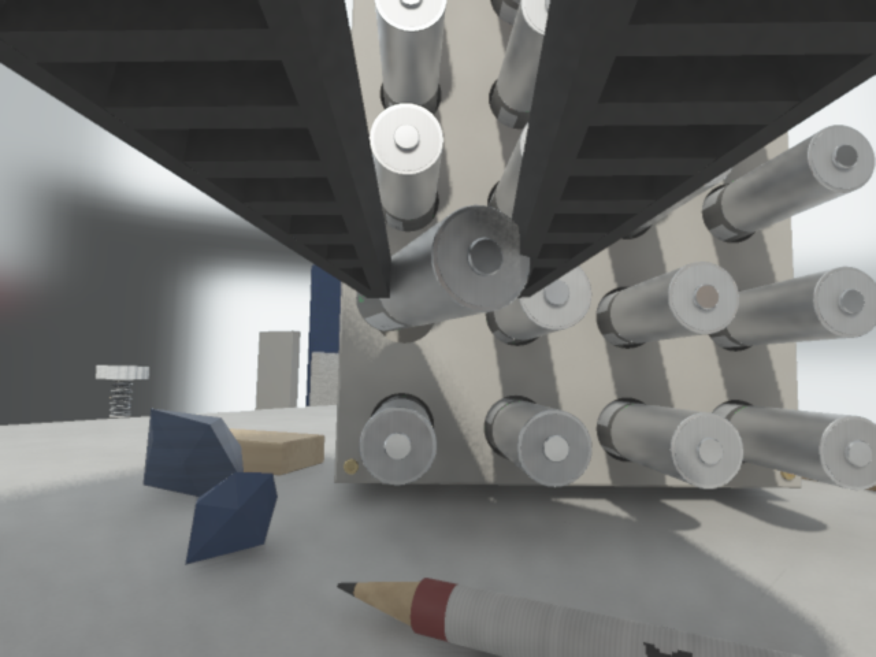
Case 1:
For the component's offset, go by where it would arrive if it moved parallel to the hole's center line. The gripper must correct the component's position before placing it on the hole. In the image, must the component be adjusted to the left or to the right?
To the right
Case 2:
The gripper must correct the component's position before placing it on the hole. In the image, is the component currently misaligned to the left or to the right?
To the left
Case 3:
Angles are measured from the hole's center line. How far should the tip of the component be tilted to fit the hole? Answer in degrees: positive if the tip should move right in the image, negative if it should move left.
+17°
